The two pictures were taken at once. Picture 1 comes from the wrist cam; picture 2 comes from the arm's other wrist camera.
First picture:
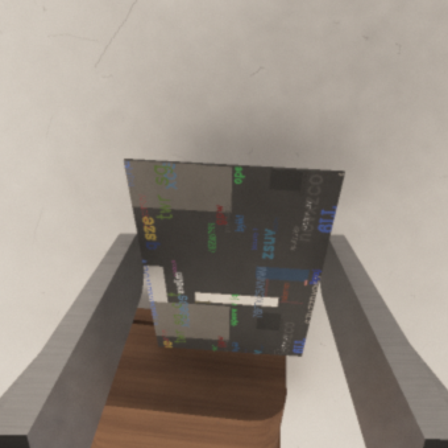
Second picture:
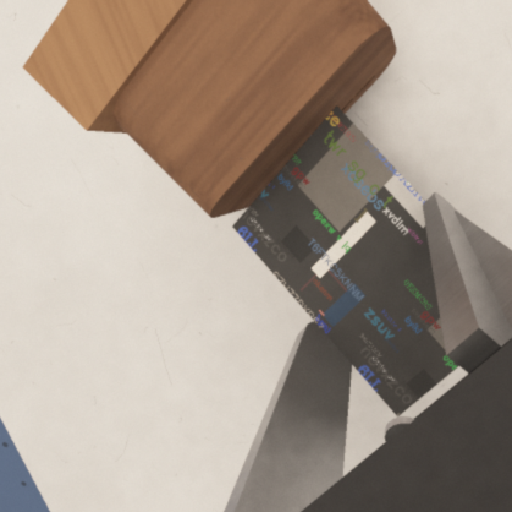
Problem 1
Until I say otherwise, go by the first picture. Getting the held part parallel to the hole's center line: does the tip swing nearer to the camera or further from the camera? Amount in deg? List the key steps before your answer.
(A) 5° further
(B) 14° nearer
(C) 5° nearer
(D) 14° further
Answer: If it were straight, the held part would be seen about 45° from end-on
It's seen about 31° from end-on
Its tail end leans 45 - 31 = 14° nearer to the camera, so its tip points further from the camera
Final answer: B

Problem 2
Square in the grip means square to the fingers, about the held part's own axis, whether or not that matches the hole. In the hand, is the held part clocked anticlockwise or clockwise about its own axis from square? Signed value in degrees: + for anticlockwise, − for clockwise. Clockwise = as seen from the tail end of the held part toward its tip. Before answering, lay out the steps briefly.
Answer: Across its tip, its midline runs from [162, 346] to [298, 355]
Square in the fingers, that would run from [161, 349] to [297, 352]
So it's rolled about 4° clockwise
Final answer: -4

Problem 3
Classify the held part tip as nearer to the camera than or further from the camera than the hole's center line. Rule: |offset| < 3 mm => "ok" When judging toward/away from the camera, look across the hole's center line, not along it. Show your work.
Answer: The first picture: tip at [229, 350], hole at [197, 328]
The second picture: tip at [282, 168], hole at [316, 137]
Let g be the gap along the axis, d the offset away from the first picture's camera, and s the offset to the right in the first picture
s ≈ 13.0 mm
In the first picture it looks -8.1 mm out along the axis: 0.73 g + 0.68 d - 0.03 s = -8.1
In the second picture it looks -0.6 mm out along the axis: 0.98 g + 0.17 d + 0.04 s = -0.6
Solving: g = 1.0 mm, d = -12.4 mm
Final answer: nearer

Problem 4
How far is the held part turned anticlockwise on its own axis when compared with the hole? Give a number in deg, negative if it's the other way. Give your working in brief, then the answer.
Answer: Across its tip, its midline runs from [162, 346] to [298, 355]
Matched to the hole, that would run from [162, 345] to [298, 356]
So it's rolled about 1° anticlockwise
Final answer: 1

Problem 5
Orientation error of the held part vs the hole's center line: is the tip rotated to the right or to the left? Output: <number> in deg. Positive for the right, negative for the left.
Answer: 3

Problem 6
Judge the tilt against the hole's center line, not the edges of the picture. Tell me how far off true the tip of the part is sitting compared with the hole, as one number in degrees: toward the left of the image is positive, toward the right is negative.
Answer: -3°
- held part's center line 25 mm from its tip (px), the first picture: [230, 312]
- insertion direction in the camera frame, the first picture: [-0.07, 0.81, 0.59]
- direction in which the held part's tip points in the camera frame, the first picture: [-0.01, 0.65, 0.76]
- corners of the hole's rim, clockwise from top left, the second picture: [374, 75], [374, 76], [265, 192], [262, 193]
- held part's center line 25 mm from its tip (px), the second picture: [331, 224]
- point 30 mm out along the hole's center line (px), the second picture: [376, 201]
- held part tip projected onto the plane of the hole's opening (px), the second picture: [279, 166]
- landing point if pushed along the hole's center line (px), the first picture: [229, 353]
